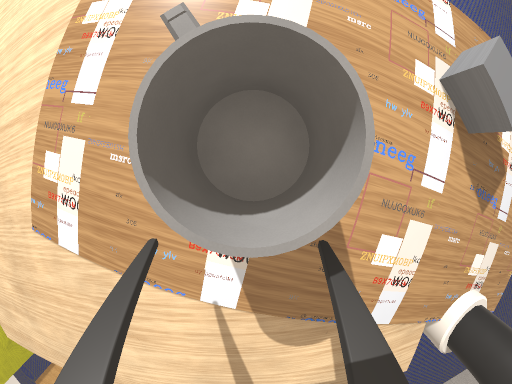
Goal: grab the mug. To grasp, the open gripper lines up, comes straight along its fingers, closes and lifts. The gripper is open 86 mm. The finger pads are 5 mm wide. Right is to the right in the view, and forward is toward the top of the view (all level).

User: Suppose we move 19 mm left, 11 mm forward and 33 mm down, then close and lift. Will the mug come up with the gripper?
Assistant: No.

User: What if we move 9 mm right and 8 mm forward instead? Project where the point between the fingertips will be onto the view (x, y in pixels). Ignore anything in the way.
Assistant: (253, 229)

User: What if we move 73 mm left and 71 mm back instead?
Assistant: (136, 330)
